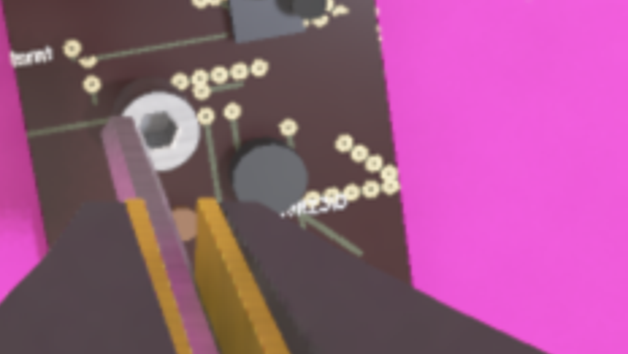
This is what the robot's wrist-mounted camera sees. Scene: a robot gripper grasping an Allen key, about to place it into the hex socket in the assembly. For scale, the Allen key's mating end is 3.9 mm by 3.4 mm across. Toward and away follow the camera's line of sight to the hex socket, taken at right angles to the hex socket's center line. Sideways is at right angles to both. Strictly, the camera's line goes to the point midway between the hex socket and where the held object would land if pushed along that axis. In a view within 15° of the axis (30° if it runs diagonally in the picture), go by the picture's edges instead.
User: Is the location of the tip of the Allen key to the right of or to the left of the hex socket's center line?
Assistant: Left
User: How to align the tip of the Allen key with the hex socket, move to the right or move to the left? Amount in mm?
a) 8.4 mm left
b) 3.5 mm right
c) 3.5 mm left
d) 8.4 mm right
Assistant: b
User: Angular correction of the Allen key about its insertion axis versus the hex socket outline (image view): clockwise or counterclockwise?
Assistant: counterclockwise
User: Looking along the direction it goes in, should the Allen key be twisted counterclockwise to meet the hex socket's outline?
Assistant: Yes.
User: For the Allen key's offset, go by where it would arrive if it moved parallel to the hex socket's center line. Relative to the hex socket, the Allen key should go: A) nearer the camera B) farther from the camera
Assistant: B
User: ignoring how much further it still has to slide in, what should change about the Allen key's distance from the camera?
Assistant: make it farther
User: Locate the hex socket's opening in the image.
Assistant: [158, 132]
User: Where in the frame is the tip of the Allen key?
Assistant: [121, 132]
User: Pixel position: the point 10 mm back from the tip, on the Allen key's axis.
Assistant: [133, 172]
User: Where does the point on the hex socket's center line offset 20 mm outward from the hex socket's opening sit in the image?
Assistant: [193, 214]
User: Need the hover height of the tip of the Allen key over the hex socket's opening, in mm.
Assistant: 6.3
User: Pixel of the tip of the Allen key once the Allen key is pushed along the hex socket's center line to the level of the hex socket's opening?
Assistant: [114, 110]
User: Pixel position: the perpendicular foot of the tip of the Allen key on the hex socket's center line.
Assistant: [168, 154]
